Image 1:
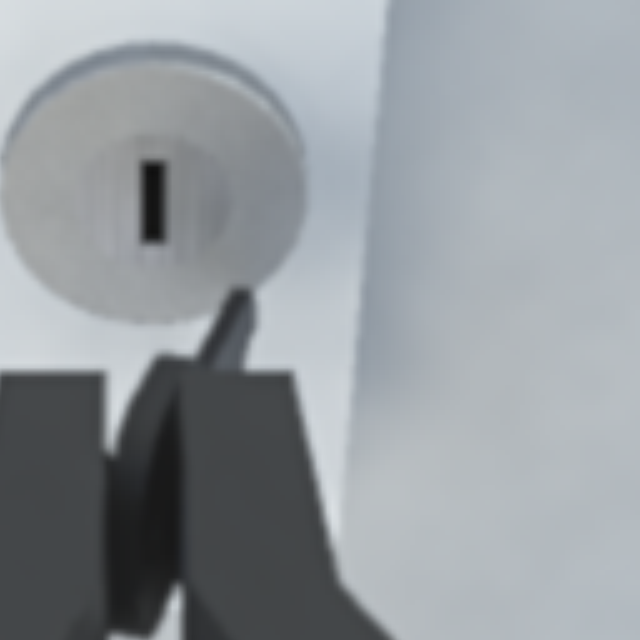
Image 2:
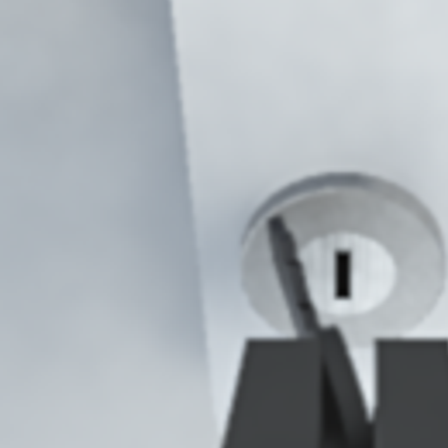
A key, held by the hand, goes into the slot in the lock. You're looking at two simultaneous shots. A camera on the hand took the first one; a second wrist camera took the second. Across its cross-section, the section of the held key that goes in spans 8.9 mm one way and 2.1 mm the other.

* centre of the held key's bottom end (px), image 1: (246, 315)

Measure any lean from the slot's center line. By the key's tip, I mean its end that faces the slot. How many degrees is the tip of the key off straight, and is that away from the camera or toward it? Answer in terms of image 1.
11°, away from the camera

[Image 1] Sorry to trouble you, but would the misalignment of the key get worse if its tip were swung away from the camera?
Yes
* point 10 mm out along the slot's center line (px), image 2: (342, 320)
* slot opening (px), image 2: (343, 274)

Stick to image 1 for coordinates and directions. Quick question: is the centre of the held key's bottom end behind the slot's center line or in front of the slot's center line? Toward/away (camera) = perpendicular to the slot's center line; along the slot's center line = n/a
behind

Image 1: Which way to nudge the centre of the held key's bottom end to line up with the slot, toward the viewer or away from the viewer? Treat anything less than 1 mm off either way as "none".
toward
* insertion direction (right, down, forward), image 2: [0.00, -0.70, 0.72]
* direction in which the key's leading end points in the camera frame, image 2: [-0.26, -0.78, 0.57]

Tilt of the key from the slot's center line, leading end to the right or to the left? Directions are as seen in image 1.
right

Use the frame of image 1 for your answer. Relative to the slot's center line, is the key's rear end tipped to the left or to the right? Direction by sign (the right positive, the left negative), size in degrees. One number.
-15
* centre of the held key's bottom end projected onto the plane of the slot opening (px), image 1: (245, 298)

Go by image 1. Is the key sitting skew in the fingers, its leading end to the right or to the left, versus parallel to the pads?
right
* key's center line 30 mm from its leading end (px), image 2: (331, 396)
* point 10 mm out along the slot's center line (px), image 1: (153, 262)
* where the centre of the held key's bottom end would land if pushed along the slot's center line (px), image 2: (275, 210)
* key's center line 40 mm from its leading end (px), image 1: (137, 531)
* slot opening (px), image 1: (153, 202)
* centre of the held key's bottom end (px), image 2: (274, 222)

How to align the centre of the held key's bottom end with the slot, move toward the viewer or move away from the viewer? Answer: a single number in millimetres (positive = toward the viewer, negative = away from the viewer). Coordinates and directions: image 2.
-10.8

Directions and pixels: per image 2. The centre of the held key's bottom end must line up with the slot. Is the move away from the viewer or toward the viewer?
away
